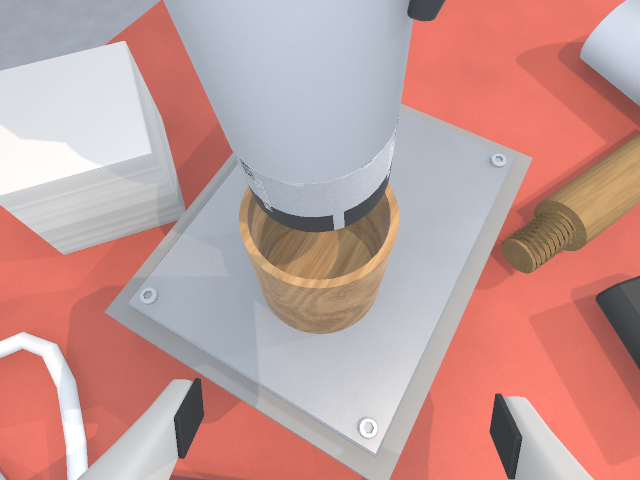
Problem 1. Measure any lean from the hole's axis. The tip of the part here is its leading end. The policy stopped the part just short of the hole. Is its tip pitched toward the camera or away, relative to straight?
Its tip is pitched away from the camera.

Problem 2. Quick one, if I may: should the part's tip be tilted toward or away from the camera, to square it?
Toward

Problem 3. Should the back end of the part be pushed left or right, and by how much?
Right, 4°

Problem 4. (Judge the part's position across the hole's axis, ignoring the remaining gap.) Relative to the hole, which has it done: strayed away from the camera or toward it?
away
